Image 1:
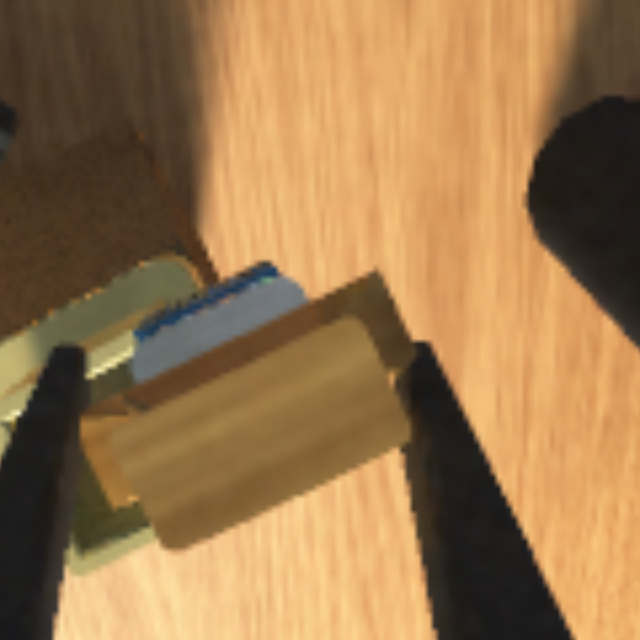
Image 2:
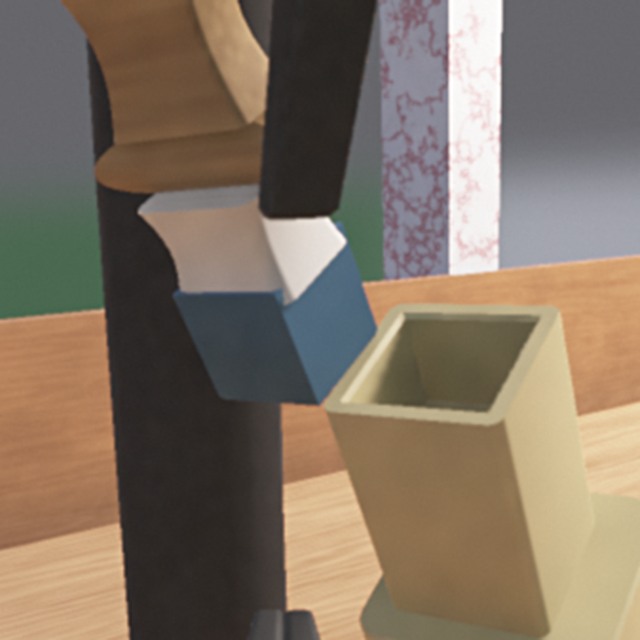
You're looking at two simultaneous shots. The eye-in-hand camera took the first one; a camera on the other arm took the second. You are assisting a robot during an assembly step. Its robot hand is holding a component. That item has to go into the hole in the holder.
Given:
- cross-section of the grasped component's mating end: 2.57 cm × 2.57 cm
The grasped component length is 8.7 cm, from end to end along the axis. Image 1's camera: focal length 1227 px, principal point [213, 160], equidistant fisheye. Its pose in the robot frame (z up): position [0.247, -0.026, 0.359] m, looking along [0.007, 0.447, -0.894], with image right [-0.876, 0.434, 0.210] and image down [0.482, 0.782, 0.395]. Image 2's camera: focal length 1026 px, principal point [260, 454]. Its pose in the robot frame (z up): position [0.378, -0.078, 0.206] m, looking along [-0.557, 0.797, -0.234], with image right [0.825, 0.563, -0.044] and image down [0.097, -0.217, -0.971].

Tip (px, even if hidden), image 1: [232, 351]
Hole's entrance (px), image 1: [111, 454]
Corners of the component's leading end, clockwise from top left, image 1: [144, 321], [263, 264], [320, 381], [201, 438]
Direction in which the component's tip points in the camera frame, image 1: [-0.02, 0.04, 1.00]
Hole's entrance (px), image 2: [441, 358]
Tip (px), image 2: [300, 367]
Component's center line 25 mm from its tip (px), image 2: [259, 265]
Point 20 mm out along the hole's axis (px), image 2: [419, 273]
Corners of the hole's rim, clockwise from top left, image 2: [404, 314], [536, 317], [485, 409], [346, 398]
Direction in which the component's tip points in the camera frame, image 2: [0.34, 0.76, 0.56]
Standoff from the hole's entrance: 0.8 mm
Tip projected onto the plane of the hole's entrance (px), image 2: [301, 370]
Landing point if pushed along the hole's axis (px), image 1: [232, 351]
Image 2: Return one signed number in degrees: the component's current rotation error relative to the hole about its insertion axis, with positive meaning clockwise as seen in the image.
3
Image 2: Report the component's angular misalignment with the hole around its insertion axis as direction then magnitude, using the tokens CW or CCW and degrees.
CW 3
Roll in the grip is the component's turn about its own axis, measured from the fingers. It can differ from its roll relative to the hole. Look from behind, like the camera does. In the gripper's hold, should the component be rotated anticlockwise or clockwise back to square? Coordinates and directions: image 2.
It should be rotated clockwise by 25 degrees.
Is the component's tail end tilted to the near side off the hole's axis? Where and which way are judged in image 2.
No
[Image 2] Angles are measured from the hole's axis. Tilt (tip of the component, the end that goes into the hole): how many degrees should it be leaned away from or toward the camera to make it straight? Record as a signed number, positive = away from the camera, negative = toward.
2°
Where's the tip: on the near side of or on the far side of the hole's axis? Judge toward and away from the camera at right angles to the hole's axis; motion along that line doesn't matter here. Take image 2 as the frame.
Far side
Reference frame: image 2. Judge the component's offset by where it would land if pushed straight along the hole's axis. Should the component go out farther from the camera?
No
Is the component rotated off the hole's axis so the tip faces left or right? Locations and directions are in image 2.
Right
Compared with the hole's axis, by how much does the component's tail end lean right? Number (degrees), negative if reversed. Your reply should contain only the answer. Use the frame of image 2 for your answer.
-2
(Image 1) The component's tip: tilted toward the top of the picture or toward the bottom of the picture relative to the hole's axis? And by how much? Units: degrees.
1 degree down
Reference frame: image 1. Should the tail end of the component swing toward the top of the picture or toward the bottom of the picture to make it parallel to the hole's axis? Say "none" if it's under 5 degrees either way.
none
